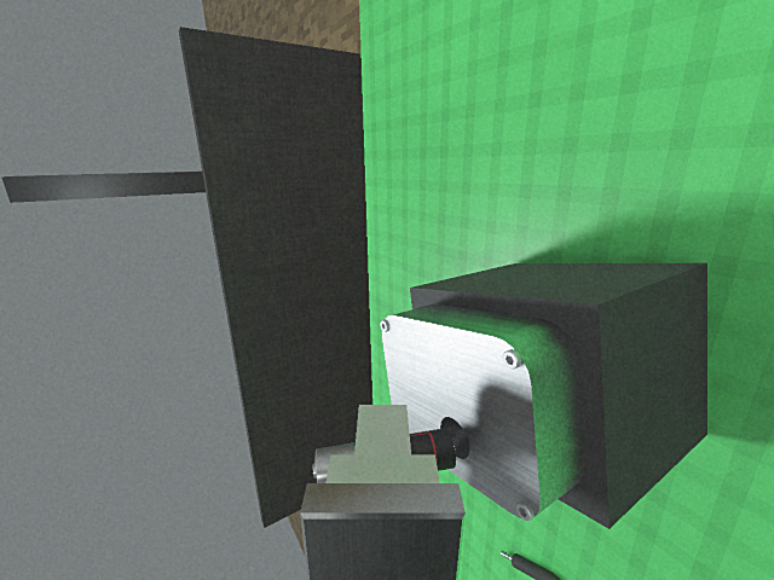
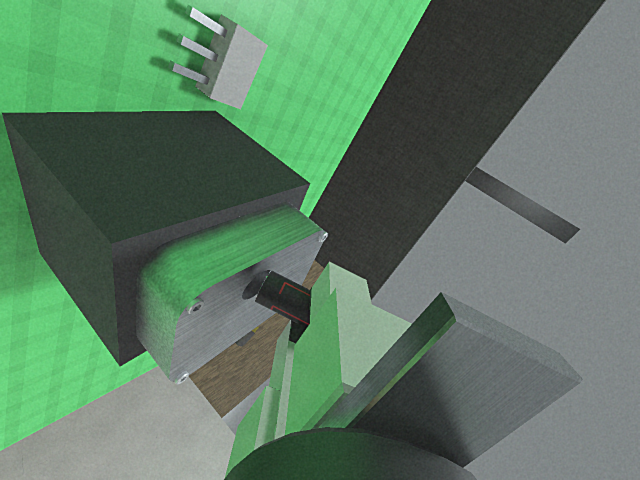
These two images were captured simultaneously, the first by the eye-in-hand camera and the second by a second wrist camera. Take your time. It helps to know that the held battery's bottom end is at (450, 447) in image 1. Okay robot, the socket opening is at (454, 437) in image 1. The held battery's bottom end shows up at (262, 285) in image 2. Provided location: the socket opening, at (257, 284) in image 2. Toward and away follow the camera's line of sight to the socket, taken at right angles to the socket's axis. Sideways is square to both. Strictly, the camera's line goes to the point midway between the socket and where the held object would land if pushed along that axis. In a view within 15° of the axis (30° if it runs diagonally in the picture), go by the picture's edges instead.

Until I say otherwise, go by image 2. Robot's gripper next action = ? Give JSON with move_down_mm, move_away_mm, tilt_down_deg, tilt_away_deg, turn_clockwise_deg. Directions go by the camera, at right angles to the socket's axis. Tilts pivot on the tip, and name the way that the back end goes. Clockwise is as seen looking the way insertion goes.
{"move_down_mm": 1.4, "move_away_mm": 2.4, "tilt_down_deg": 17, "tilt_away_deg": -17, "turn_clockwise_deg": 0}
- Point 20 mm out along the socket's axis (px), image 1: (412, 459)
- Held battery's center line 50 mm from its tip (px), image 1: (317, 470)
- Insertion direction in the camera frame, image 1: [0.84, -0.19, 0.50]
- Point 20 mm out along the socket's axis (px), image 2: (291, 318)
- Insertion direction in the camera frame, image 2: [-0.73, -0.61, 0.32]
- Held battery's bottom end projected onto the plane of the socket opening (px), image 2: (258, 281)
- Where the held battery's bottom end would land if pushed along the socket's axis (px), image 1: (455, 444)

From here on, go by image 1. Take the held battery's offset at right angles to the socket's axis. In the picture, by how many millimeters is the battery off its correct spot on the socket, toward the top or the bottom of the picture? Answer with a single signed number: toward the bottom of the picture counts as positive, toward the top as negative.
+2.4 mm

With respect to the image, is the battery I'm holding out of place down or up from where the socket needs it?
down
